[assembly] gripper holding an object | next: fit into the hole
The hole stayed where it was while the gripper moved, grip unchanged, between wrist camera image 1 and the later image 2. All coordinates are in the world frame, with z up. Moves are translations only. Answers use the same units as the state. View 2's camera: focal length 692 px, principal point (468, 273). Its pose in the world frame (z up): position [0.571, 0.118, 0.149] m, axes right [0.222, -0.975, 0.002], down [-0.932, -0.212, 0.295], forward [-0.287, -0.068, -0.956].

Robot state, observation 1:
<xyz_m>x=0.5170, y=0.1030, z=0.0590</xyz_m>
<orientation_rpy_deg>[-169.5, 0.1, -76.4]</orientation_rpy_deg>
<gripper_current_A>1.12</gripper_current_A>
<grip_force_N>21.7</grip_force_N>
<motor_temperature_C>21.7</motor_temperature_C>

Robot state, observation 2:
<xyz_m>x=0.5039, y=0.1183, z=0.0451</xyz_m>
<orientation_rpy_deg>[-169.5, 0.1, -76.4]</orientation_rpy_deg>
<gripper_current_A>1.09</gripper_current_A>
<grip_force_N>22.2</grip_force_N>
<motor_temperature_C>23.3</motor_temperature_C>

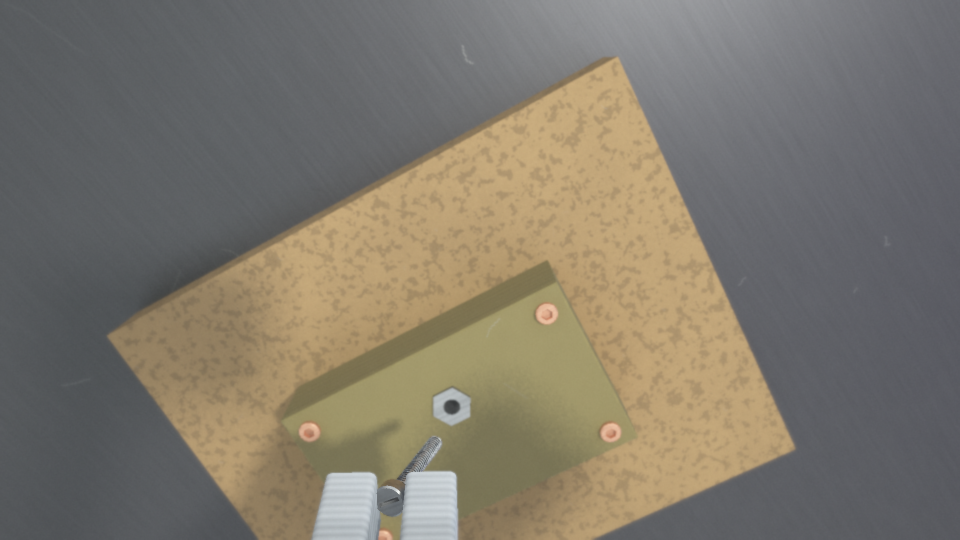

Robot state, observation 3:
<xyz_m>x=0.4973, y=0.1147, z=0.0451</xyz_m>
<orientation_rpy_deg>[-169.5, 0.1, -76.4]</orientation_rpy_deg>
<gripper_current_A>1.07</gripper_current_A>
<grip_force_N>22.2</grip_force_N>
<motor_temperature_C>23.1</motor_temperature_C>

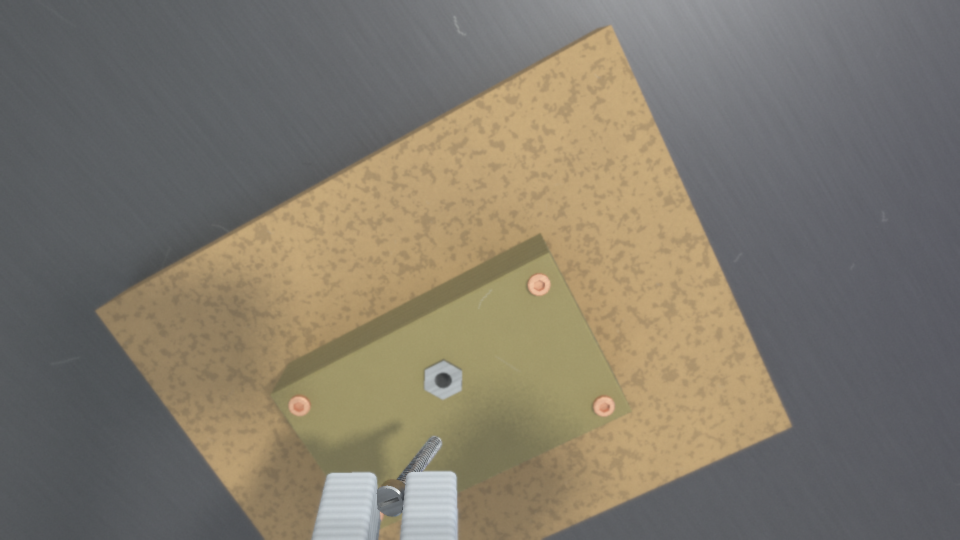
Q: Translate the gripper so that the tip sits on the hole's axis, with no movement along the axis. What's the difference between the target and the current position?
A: x=-0.0006, y=-0.0007, z=0.0000
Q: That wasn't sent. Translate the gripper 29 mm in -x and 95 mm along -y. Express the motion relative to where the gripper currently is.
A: x=-0.0290, y=-0.0950, z=0.0000
